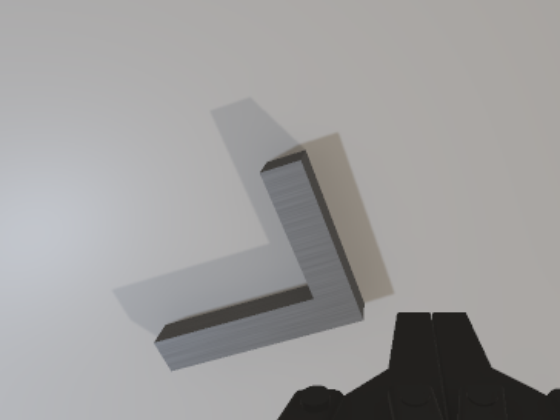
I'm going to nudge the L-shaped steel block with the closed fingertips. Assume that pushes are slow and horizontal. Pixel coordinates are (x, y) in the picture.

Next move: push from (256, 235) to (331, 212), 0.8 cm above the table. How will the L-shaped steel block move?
It slides, and turns clockwise by about 20° (seen from above).
